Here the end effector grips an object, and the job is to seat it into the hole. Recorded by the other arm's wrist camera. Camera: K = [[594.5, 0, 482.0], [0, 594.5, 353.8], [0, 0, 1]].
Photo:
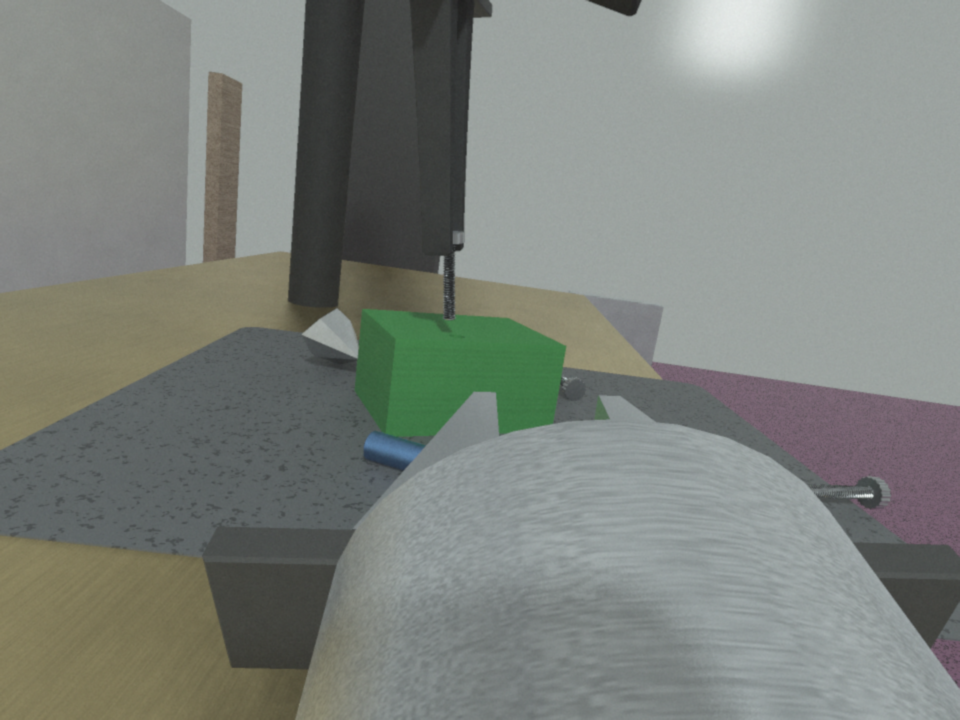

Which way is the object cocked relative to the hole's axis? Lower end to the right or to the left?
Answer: right

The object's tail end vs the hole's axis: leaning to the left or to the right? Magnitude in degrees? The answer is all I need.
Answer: left, 7.0°

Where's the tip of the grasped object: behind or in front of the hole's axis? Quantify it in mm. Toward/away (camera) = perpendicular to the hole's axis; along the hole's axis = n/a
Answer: Unclear from this view: somewhere between 5 mm in front and 6 mm behind. A closer look or another angle would help.

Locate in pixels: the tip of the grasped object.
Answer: (449, 319)

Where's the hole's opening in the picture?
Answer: (457, 336)

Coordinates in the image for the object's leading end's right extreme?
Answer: (455, 319)

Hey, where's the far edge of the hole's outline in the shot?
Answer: (457, 334)

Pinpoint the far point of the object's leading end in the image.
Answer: (449, 317)

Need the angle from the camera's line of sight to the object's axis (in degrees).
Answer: 77.0°

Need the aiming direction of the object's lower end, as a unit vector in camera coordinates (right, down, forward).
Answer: [-0.02, 0.96, 0.28]

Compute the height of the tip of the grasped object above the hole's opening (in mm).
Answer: 8 mm

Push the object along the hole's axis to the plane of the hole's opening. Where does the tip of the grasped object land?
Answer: (447, 335)
